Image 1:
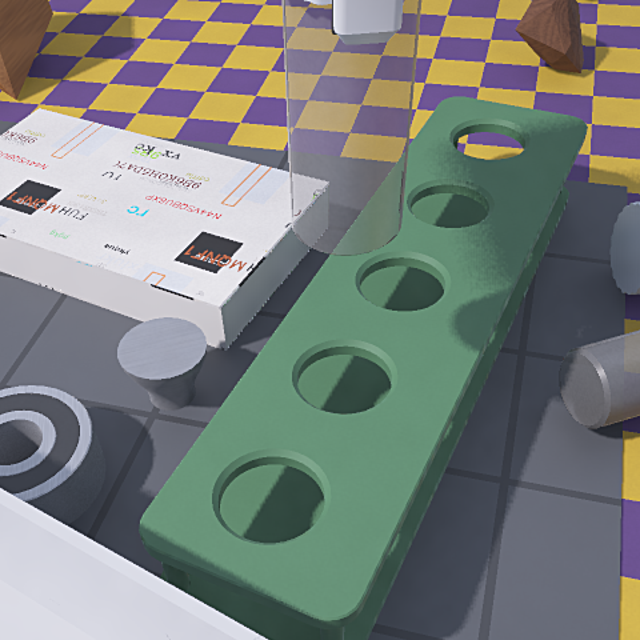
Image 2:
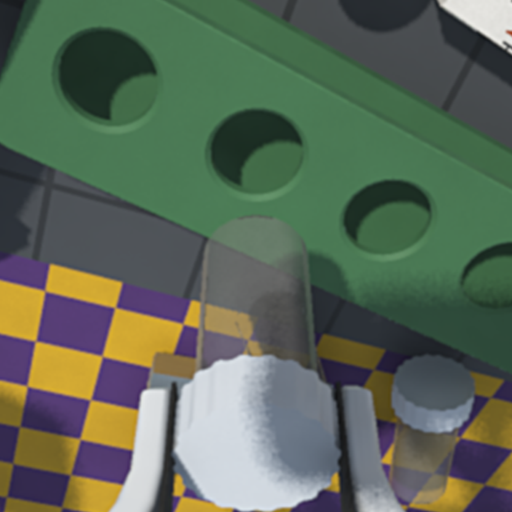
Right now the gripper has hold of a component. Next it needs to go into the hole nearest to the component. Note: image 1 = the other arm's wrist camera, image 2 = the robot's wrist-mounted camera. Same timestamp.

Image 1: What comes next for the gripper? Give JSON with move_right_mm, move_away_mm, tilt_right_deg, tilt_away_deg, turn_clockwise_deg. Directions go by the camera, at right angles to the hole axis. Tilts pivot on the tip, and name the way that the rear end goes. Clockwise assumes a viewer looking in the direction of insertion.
{"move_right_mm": 0.4, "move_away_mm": 0.4, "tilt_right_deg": 0, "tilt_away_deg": 0, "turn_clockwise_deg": 0}
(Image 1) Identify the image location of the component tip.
[346, 225]
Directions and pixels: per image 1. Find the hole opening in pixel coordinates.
[344, 375]
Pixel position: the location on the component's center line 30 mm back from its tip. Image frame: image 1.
[350, 66]
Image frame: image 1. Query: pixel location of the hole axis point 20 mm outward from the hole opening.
[346, 309]
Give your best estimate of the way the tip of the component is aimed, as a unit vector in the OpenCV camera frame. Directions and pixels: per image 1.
[0.05, 0.61, 0.79]
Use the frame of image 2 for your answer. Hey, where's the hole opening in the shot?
[256, 156]
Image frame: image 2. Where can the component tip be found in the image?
[255, 256]
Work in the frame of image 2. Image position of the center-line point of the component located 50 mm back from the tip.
[256, 439]
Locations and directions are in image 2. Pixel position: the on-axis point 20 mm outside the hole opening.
[257, 201]
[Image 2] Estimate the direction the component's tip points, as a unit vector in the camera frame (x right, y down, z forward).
[0.01, -0.69, 0.72]
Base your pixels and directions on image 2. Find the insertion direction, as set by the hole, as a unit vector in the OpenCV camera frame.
[0.01, -0.69, 0.72]
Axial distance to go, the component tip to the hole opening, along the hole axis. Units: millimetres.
41 mm
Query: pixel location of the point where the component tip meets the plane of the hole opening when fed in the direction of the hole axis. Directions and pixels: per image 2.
[255, 155]
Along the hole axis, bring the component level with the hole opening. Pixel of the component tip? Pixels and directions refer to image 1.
[342, 376]
